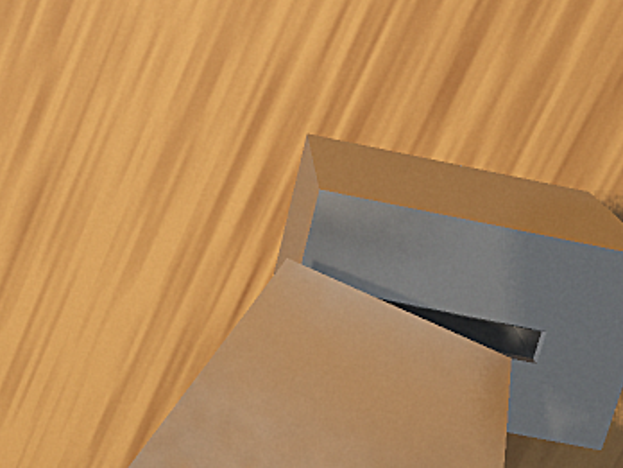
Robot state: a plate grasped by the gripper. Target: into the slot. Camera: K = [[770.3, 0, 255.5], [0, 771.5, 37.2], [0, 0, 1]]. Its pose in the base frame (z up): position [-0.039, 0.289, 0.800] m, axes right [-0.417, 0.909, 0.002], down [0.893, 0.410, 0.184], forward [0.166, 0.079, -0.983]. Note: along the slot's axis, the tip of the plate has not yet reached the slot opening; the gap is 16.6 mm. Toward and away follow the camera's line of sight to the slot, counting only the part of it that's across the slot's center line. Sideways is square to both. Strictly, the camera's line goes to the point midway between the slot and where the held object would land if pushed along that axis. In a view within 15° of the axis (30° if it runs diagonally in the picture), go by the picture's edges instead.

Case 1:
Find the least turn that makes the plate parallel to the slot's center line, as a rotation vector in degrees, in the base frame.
[-19, -7, 0]
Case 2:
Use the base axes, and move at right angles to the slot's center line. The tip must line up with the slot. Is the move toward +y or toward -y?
+y
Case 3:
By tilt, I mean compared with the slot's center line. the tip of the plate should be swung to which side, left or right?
left
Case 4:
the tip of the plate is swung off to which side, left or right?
right
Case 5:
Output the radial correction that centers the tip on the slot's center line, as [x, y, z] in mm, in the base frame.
[5.7, 15.6, 0.0]
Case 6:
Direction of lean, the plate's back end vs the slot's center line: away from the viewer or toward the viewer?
Toward
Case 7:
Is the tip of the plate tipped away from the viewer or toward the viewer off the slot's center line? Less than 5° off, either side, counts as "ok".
Away
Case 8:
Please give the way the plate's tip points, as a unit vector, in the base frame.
[-0.11, 0.33, -0.94]
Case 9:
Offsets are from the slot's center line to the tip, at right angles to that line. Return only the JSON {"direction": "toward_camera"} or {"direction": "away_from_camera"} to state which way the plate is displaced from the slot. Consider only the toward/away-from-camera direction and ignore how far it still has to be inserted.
{"direction": "toward_camera"}
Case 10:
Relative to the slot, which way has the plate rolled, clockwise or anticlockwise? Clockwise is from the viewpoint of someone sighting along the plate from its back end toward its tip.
Clockwise
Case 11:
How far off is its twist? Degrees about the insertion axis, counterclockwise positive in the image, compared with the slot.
-4
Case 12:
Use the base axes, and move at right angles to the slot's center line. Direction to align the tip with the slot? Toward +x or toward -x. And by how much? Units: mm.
5.7 mm +x
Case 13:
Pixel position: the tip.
[390, 317]
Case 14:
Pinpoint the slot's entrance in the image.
[438, 327]
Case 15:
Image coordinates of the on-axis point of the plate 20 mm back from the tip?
[361, 392]
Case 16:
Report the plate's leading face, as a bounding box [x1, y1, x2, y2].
[280, 257, 511, 382]
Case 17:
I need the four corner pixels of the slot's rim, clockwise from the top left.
[341, 293], [542, 333], [534, 360], [334, 321]
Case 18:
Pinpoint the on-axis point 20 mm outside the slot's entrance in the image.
[470, 401]
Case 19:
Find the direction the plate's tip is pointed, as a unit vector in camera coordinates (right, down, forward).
[0.34, -0.14, 0.93]
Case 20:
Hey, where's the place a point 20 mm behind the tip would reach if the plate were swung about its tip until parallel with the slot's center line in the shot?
[417, 403]
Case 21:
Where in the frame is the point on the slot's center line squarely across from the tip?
[464, 387]
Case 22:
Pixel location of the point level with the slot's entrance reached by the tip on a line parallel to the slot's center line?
[373, 265]
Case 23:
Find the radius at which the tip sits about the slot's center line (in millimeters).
16.6
